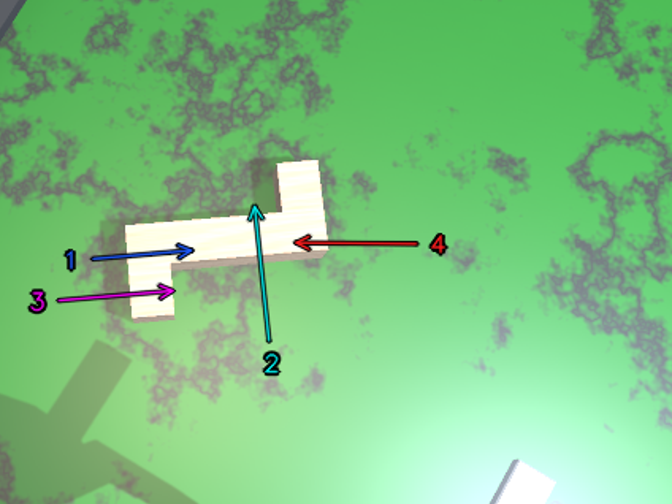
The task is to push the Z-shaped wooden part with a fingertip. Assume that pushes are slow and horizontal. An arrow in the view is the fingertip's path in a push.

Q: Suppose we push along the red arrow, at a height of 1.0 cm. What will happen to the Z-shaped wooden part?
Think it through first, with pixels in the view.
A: The push goes from (416, 243) to (296, 242).
In the view, it goes mostly left.
The center of mass is at (225, 242).
The push's line passes through the center of mass.
Pushing left, through the center of mass, slides it with almost no turn.
Answer: It slides along with almost no turn.
